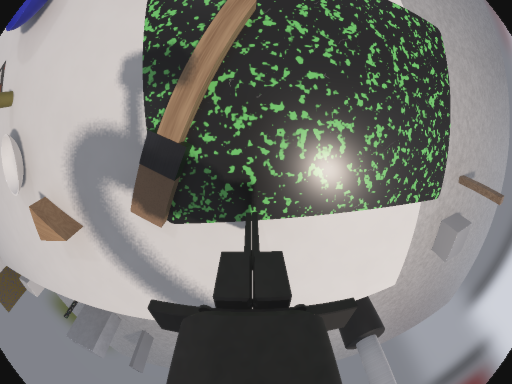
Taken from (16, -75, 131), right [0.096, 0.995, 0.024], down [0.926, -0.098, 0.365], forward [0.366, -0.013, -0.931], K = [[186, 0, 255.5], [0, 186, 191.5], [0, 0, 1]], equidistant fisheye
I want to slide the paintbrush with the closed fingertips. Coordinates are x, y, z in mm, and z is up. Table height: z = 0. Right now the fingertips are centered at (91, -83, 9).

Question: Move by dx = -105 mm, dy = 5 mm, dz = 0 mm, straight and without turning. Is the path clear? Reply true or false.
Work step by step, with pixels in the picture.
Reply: Path of the gripper's tip: (251, 225) to (243, 78)
Height above the table: 9 mm to 9 mm
Nothing is in the way.
Answer: true

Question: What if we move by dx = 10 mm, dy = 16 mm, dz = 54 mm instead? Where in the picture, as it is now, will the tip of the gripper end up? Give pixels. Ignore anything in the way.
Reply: (282, 285)

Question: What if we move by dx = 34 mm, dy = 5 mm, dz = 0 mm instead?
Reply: (261, 257)

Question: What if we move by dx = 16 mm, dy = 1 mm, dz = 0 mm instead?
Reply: (255, 241)

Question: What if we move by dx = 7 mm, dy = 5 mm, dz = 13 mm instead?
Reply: (259, 241)
